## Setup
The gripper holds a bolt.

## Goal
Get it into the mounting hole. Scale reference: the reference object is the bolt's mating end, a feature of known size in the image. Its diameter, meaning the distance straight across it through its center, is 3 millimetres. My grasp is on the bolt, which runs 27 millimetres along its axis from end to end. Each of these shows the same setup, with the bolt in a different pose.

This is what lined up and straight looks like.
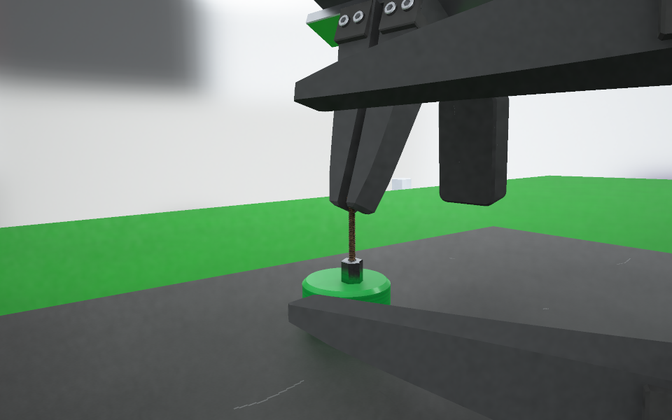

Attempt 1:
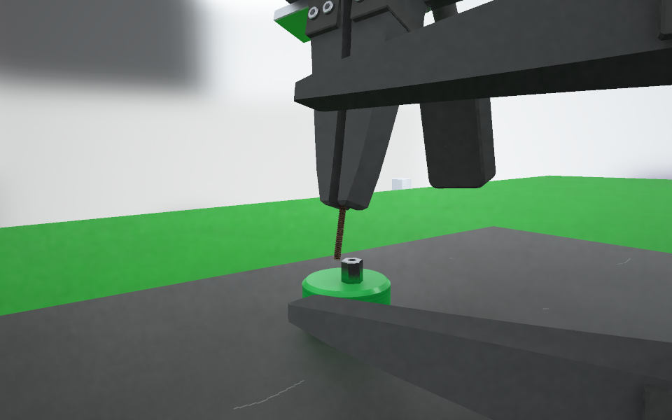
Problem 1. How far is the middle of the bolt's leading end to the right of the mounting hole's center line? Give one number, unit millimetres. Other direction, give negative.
-6.3
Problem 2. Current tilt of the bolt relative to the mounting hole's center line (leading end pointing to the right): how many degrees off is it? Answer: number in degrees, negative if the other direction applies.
-7.0
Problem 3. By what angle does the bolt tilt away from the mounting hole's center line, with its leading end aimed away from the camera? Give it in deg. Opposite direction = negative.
-0.6
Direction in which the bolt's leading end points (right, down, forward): [-0.11, 0.99, 0.13]

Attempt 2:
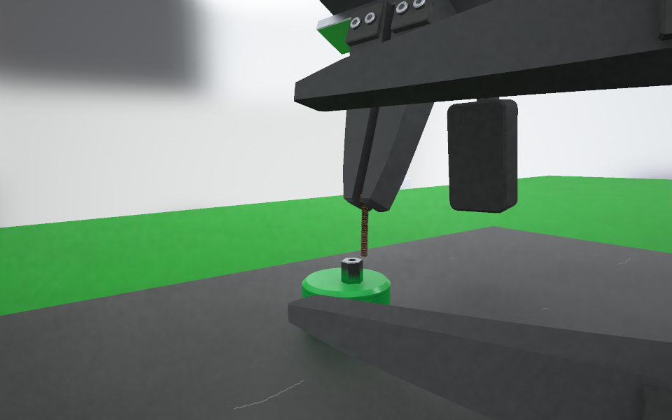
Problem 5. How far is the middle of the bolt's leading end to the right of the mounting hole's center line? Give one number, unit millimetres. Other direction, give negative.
5.0
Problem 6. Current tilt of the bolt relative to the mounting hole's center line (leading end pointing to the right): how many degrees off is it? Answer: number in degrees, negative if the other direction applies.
-1.2
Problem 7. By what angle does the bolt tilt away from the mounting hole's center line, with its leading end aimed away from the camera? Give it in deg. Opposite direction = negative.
7.6
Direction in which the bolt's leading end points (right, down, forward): [0.00, 0.96, 0.27]

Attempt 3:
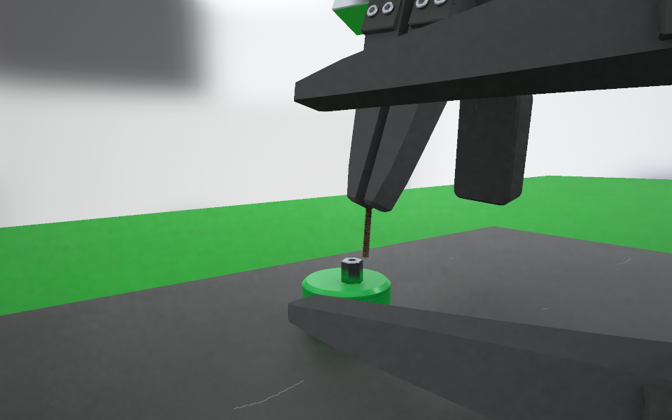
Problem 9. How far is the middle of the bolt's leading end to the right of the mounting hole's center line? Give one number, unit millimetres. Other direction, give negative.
5.6
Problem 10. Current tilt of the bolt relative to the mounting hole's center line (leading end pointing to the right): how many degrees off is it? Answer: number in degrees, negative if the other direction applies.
-4.1
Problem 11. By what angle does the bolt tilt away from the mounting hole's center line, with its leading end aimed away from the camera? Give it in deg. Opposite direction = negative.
-1.9
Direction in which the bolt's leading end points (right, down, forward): [-0.06, 0.99, 0.11]

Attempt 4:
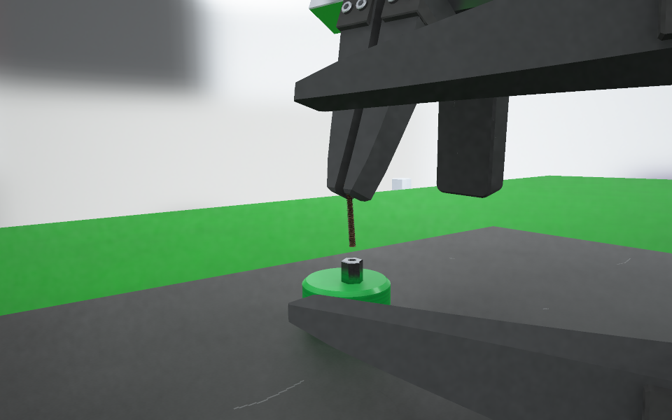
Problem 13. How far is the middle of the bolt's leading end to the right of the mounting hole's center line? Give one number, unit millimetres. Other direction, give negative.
0.2
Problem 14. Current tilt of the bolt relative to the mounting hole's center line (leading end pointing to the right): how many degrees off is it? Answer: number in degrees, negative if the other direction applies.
3.2
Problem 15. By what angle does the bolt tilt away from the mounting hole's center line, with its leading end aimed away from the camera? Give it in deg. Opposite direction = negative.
-2.6
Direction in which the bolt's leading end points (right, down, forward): [0.06, 0.99, 0.09]

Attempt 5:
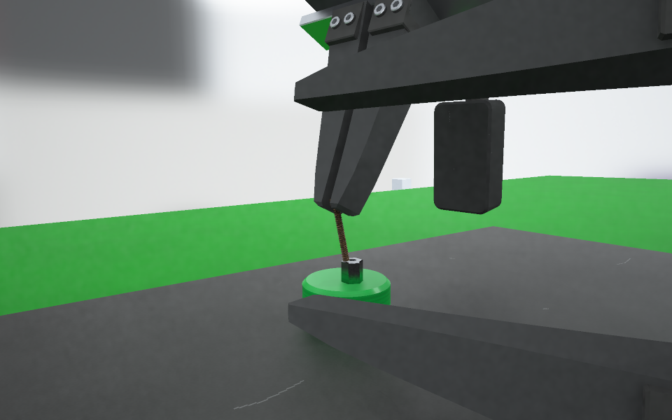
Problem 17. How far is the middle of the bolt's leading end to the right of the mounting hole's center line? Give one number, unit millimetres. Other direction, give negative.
-2.4
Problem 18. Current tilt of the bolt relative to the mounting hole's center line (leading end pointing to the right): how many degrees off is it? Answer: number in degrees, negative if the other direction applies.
9.9
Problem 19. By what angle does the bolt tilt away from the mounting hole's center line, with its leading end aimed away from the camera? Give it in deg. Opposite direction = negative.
1.9
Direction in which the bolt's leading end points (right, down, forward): [0.18, 0.97, 0.16]

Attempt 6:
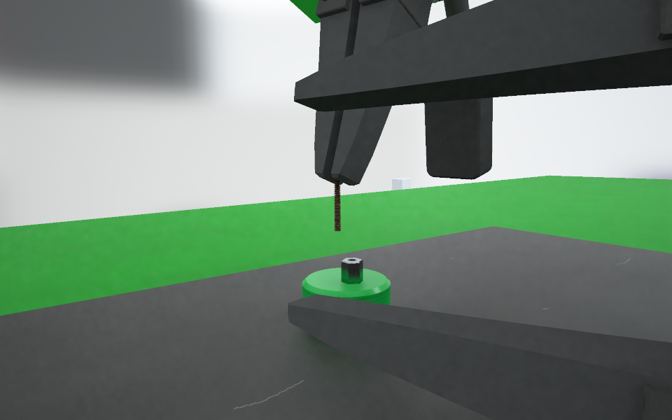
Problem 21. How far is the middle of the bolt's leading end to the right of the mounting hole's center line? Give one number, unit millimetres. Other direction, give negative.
-6.1
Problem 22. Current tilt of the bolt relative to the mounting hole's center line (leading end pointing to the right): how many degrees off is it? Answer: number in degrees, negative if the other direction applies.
0.0
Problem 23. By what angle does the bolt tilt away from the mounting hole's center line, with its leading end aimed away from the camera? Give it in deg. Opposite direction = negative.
0.0
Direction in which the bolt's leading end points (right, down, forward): [0.01, 0.99, 0.13]

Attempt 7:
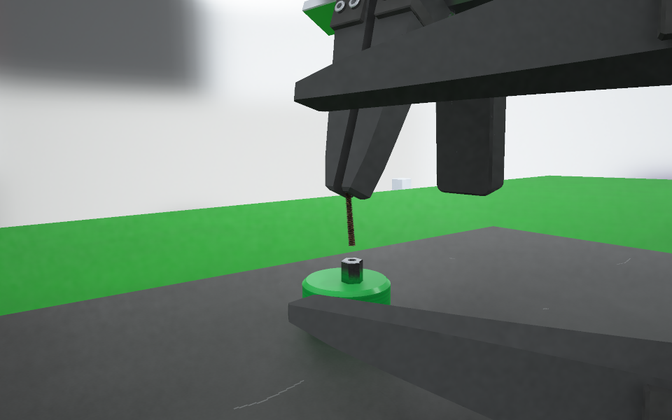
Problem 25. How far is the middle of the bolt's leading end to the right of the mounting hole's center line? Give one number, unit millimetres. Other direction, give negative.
0.0
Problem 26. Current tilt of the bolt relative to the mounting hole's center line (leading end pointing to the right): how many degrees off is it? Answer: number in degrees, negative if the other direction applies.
4.1
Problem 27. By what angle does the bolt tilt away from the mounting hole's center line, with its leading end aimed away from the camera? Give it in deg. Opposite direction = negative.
-3.3
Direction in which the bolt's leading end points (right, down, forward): [0.08, 0.99, 0.08]
